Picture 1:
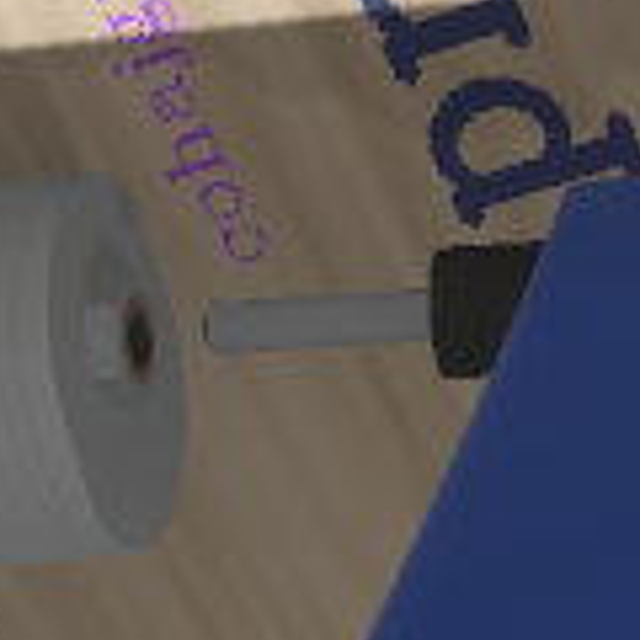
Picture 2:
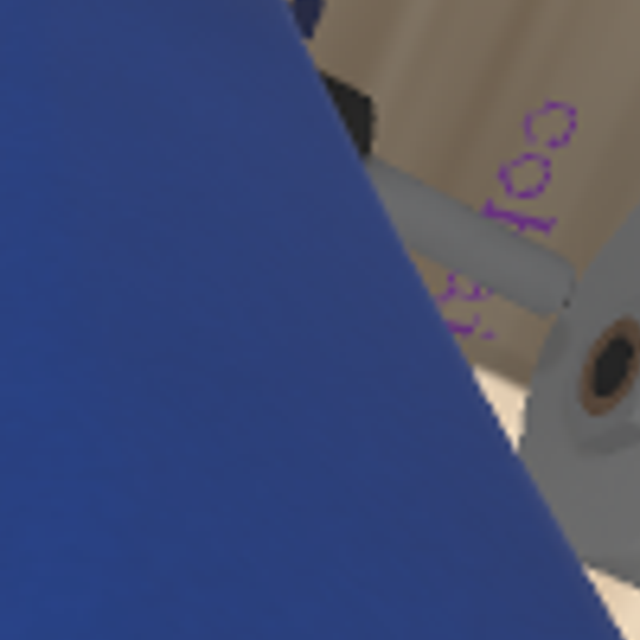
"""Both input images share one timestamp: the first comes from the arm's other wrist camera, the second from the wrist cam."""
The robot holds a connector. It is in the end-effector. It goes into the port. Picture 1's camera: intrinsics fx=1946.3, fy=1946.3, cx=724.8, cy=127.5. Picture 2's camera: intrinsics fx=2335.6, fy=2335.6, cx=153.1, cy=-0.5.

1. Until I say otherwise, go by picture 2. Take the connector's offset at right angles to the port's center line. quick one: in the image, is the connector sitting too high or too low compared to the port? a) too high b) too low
a
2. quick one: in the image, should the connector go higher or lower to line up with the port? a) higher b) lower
b
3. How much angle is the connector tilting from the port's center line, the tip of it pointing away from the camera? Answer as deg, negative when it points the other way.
2
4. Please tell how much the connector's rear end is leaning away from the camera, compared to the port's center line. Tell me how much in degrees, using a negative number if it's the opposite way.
-2
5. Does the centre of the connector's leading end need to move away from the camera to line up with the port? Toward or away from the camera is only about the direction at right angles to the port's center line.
no
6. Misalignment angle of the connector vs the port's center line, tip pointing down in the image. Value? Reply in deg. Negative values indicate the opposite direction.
2
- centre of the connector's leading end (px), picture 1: (208, 328)
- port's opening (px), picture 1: (138, 339)
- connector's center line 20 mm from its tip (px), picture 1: (468, 311)
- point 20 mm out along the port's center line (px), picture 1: (401, 310)
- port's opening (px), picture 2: (612, 366)
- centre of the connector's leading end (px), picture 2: (561, 292)
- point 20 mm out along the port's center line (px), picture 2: (341, 238)
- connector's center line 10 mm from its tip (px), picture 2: (433, 224)
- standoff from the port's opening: 4.3 mm
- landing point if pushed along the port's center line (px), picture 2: (616, 318)
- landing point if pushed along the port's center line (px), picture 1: (154, 334)
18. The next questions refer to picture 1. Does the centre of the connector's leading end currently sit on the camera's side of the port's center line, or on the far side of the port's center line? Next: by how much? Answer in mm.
far side, 3.4 mm
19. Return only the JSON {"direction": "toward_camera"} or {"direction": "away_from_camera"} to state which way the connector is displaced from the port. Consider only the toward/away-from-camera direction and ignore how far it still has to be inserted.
{"direction": "away_from_camera"}
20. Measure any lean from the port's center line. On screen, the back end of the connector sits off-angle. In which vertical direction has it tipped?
Down
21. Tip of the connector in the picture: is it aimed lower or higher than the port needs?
higher
